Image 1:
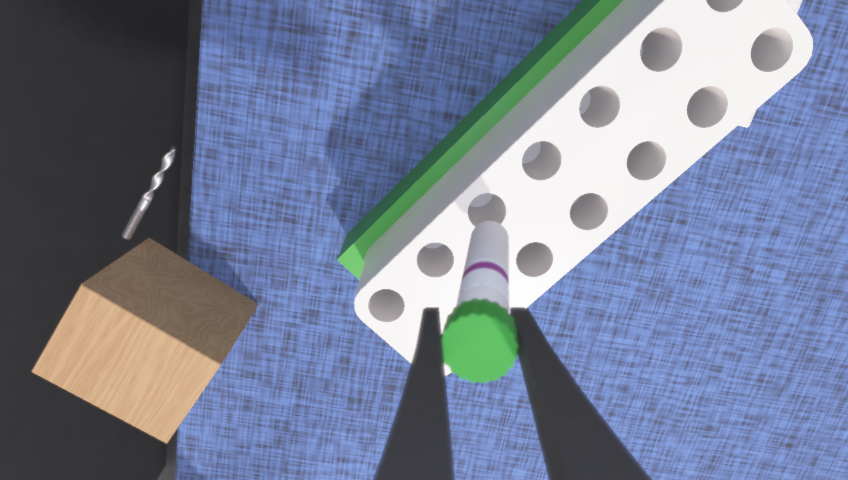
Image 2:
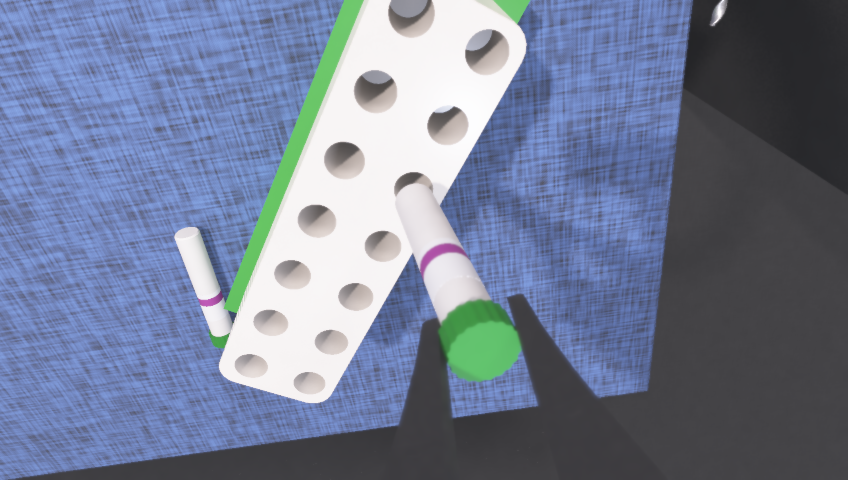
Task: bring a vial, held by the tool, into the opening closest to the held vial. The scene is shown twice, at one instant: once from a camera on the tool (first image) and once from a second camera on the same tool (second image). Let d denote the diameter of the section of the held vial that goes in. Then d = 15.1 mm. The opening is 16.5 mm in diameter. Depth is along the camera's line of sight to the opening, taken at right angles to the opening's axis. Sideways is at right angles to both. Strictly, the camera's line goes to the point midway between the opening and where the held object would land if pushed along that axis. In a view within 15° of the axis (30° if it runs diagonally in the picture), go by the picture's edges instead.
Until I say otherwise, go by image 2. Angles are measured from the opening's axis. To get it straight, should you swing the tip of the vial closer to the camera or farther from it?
closer

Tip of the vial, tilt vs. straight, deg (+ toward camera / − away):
-2°

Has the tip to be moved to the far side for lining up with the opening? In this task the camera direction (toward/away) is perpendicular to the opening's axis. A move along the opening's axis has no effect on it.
yes

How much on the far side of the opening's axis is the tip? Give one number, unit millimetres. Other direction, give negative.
-5.5

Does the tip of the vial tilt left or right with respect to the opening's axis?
left

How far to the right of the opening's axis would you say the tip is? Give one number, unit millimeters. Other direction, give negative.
-0.1
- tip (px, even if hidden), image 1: [489, 238]
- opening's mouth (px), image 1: [487, 211]
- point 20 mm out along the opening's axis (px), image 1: [493, 225]
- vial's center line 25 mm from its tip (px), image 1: [487, 260]
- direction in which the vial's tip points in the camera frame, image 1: [0.15, -0.31, 0.94]
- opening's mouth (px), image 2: [413, 189]
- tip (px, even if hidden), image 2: [414, 200]
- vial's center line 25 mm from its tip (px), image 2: [428, 231]
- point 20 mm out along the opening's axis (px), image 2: [415, 213]
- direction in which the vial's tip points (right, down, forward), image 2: [-0.21, -0.48, 0.85]
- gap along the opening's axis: 20.2 mm
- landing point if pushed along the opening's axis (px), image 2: [412, 177]
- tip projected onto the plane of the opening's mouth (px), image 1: [483, 224]

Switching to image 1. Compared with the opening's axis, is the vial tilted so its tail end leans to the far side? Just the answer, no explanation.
no

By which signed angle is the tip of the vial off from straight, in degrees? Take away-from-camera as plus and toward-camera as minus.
+4°
